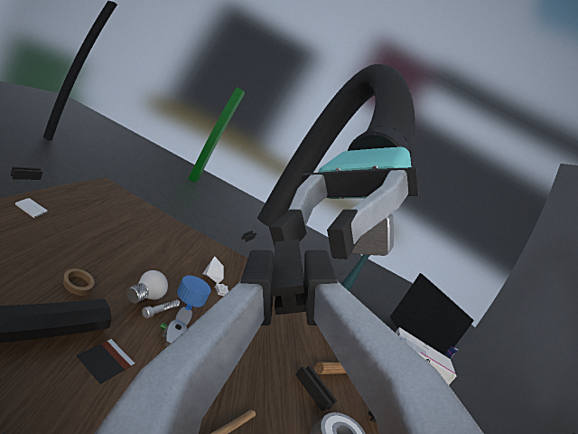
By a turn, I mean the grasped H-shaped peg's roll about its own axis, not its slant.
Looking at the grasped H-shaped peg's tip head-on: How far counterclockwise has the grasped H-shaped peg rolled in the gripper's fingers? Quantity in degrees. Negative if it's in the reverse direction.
-7.5
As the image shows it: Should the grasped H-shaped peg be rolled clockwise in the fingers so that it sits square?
Yes
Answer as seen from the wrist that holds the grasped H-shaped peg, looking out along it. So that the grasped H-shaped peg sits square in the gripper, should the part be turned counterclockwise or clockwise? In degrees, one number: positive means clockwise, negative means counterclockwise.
7.5
